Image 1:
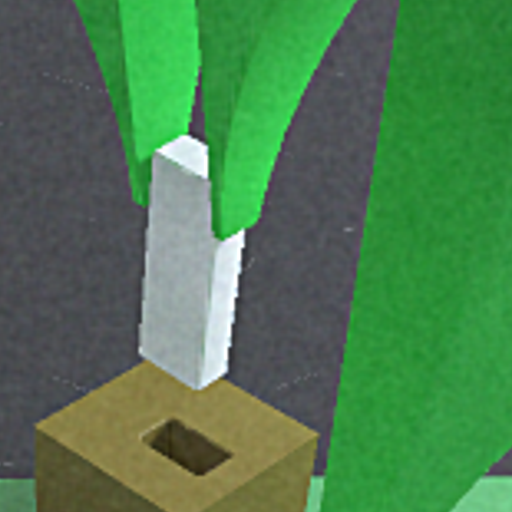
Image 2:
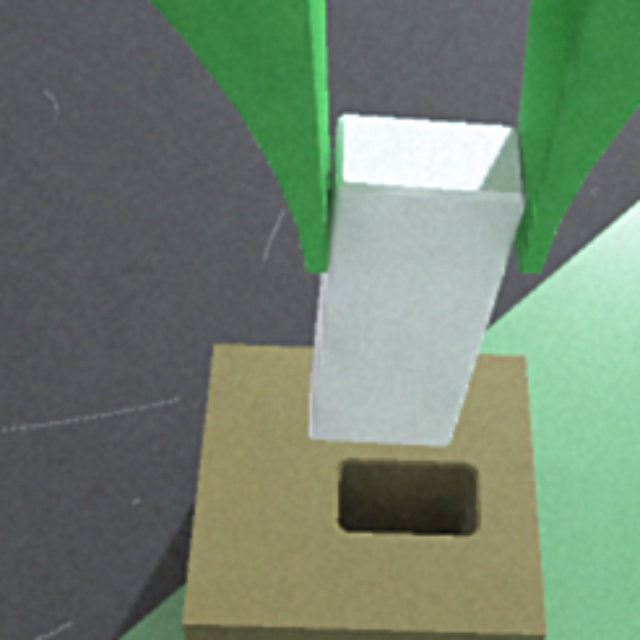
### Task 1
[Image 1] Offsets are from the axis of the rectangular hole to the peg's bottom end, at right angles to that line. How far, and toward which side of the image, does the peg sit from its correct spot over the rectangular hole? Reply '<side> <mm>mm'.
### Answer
left 2mm
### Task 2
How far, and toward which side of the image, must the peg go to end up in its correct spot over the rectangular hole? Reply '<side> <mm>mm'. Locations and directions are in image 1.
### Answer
right 2mm
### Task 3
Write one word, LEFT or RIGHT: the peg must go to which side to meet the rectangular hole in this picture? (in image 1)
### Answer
RIGHT
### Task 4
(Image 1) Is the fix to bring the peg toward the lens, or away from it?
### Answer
Toward the lens, 5 mm.
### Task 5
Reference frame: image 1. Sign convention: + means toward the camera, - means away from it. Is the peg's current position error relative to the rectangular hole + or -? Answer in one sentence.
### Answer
The error is -.
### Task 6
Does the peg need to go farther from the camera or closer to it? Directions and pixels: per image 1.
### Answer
Closer to the camera, by 5 mm.
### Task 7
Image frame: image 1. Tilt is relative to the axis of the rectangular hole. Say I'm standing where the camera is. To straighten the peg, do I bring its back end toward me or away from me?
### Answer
Away
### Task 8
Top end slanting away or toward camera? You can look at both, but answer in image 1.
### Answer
toward
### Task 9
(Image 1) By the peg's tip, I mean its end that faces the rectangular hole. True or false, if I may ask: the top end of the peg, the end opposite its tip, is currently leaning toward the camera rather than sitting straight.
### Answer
True
